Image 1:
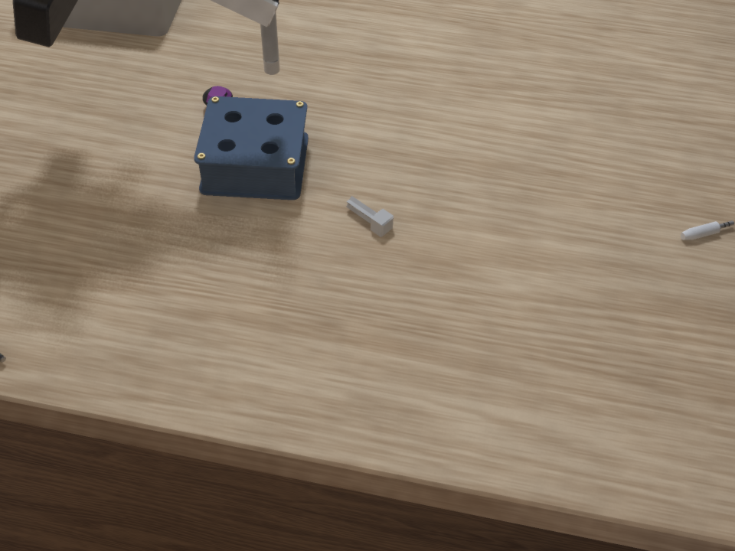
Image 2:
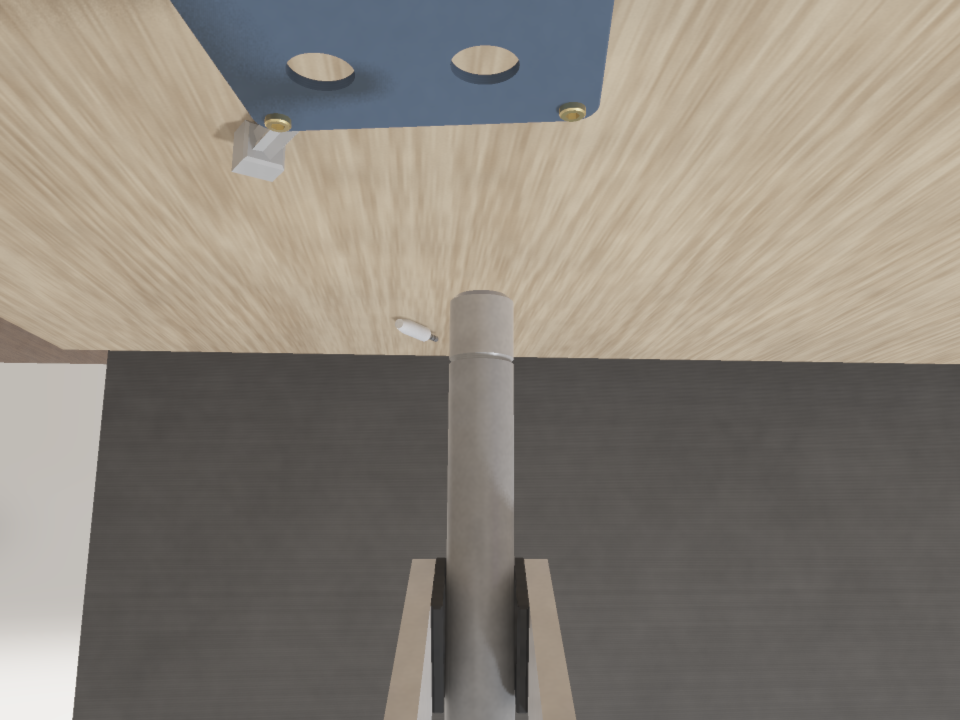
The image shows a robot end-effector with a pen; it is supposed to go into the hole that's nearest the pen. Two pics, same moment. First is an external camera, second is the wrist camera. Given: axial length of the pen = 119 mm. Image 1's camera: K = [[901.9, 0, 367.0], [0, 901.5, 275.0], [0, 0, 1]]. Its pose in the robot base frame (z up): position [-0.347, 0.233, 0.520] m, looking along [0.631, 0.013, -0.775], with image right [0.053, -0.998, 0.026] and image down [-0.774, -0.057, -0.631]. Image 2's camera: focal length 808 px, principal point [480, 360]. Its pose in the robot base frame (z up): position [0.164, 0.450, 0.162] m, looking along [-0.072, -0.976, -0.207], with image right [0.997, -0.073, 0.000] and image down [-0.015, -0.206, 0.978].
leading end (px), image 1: [272, 70]
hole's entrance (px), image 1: [274, 118]
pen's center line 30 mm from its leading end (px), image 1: [269, 34]
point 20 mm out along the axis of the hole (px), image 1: [273, 97]
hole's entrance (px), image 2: [485, 65]
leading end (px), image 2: [481, 297]
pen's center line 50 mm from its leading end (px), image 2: [480, 597]
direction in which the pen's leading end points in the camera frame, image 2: [0.01, -0.98, 0.21]
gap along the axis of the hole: 44.1 mm
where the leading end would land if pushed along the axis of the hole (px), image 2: [481, 67]
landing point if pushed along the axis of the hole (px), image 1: [275, 119]

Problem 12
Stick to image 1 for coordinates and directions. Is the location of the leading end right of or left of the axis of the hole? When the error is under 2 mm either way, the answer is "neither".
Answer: neither

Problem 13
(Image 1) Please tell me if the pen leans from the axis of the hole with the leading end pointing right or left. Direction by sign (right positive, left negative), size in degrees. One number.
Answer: 0.3

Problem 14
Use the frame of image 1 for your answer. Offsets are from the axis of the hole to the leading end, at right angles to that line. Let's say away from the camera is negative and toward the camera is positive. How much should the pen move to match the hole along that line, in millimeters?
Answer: -0.7 mm

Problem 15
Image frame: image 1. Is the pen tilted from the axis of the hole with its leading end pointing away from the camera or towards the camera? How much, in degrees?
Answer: away, 0.2 deg

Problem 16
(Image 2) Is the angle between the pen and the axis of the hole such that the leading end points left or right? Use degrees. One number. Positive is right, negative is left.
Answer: 0.3
